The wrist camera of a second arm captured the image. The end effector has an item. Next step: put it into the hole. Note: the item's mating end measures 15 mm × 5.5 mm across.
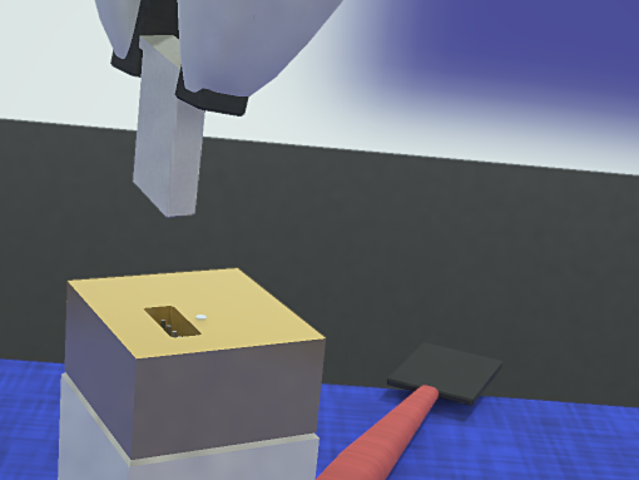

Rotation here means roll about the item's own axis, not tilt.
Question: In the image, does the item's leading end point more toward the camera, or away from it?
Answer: Away
